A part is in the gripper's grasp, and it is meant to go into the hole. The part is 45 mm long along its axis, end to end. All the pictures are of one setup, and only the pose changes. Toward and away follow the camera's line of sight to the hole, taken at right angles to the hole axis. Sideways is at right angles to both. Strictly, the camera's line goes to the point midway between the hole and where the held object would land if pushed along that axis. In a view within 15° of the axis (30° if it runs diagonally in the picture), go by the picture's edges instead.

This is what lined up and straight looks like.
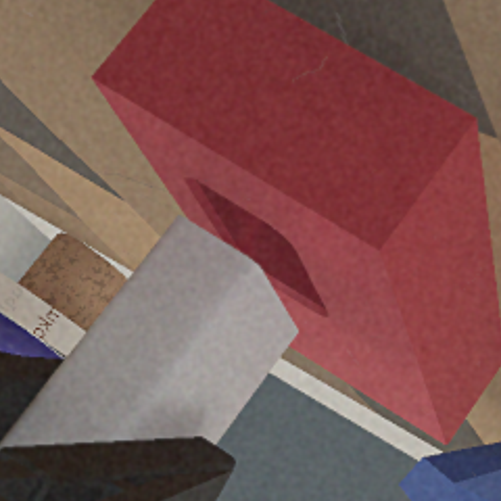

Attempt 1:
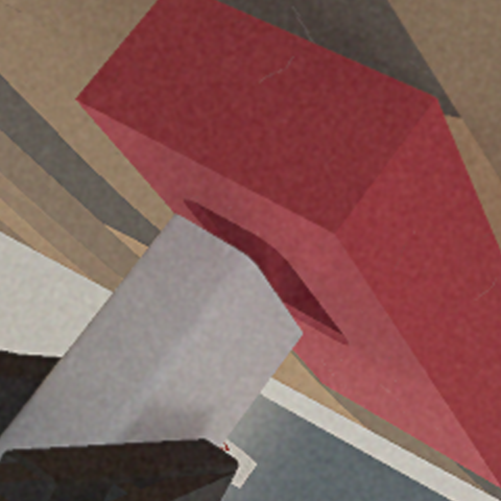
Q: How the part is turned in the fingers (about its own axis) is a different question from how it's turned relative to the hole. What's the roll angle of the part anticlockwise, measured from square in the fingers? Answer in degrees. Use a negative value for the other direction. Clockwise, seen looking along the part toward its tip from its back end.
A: 3.9

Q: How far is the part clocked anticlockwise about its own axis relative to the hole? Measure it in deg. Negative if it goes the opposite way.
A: -7.7
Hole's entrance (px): (271, 276)
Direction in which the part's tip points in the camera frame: [0.55, -0.81, 0.21]

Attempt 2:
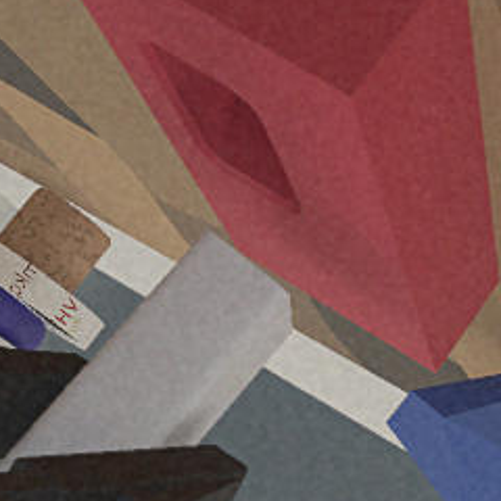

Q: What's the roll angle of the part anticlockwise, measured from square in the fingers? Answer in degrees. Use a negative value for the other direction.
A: -14.3

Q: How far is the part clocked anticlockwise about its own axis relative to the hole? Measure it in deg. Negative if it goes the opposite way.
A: -14.3
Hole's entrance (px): (226, 134)
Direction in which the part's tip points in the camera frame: [0.60, -0.77, 0.20]

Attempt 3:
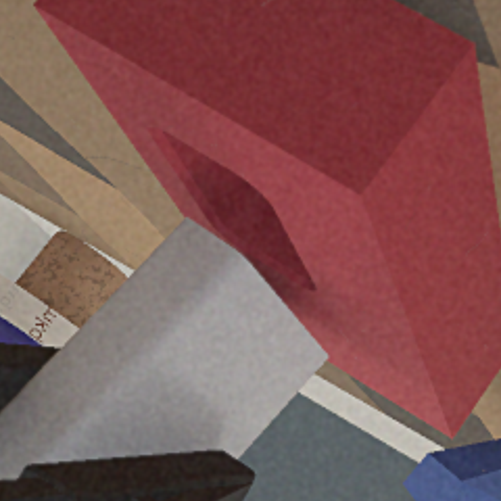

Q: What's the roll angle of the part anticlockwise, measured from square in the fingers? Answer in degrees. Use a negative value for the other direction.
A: 19.8

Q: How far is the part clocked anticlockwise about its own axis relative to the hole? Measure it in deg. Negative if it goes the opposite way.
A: 18.4
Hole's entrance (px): (238, 215)
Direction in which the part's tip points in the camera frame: [0.64, -0.75, 0.19]

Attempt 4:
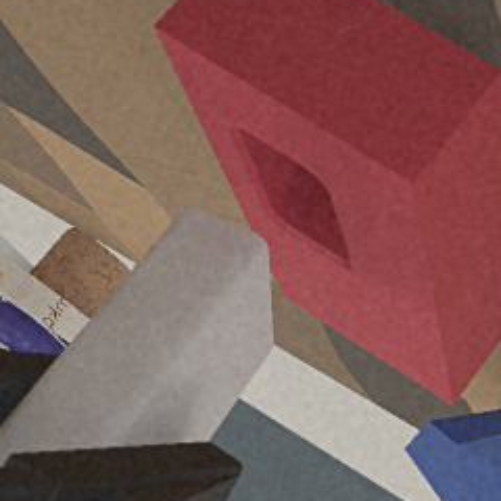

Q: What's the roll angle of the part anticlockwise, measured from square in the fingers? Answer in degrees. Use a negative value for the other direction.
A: 1.3

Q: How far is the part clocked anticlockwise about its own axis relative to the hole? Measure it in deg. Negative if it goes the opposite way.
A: 0.0
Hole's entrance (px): (294, 202)
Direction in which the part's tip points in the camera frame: [0.39, -0.74, 0.55]

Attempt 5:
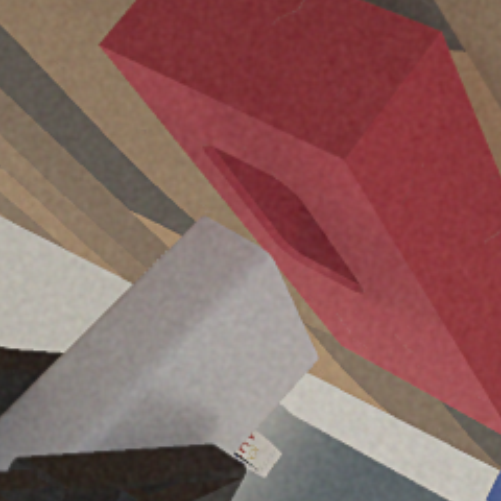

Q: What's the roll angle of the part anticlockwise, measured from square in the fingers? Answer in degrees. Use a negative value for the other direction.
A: 11.3

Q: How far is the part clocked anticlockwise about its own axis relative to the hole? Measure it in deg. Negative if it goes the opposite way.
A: -1.9
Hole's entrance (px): (287, 223)
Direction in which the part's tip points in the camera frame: [0.59, -0.73, 0.35]

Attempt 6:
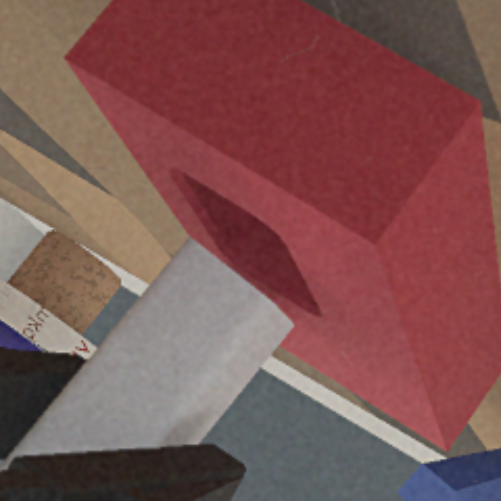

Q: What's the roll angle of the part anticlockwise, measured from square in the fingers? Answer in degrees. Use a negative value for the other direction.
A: -12.9

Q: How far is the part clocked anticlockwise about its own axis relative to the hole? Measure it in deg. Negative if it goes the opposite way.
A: -13.2
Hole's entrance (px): (249, 247)
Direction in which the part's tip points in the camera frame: [0.62, -0.78, 0.08]

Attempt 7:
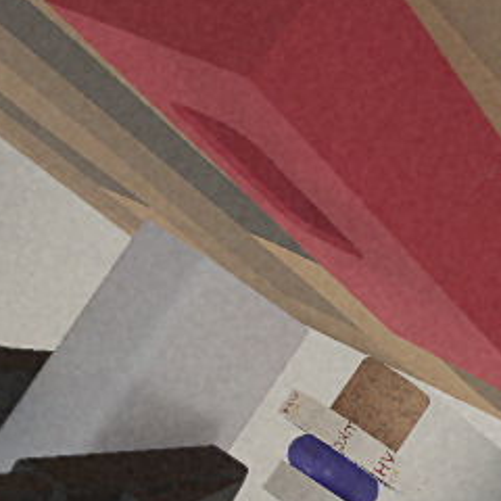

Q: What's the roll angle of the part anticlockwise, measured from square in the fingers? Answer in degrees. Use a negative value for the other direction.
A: 14.4

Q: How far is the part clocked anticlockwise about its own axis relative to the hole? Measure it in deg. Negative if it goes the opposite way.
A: -9.9
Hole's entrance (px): (270, 184)
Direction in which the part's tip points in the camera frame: [0.55, -0.83, 0.05]
